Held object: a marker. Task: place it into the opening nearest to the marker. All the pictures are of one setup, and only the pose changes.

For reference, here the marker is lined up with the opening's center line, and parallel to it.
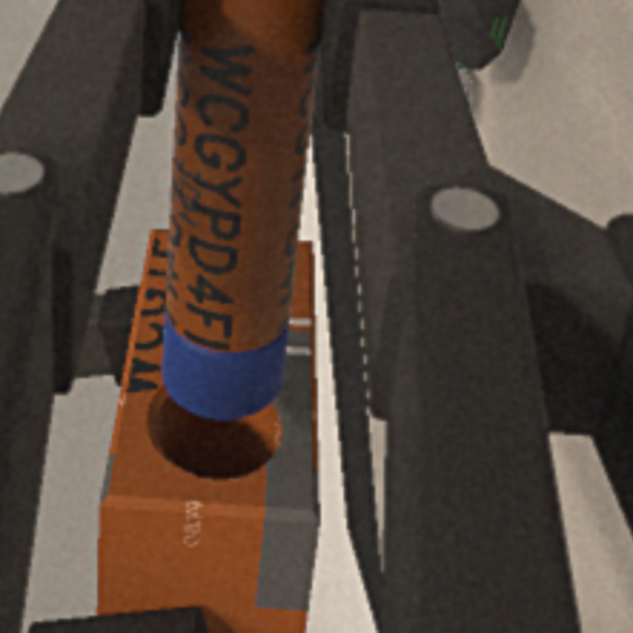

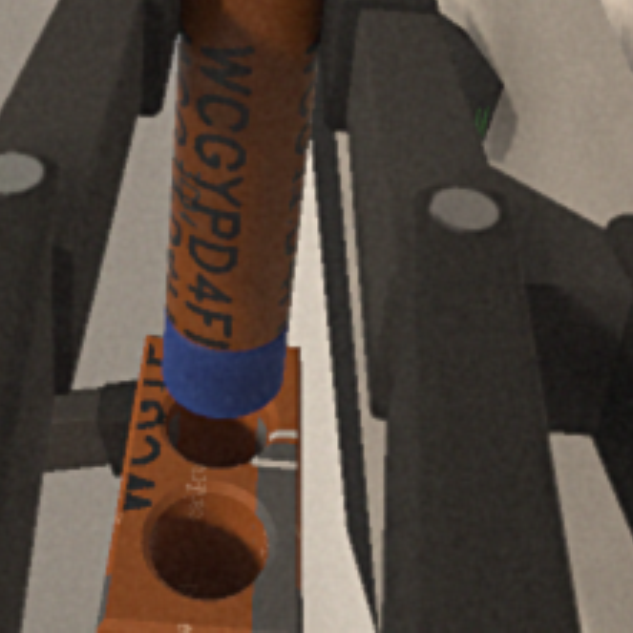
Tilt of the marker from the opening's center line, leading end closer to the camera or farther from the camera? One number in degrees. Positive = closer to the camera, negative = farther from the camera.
0
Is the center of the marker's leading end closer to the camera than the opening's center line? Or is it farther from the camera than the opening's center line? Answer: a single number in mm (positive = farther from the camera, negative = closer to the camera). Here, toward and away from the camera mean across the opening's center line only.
0.1
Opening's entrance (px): (209, 538)
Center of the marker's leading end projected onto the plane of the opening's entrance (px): (209, 537)
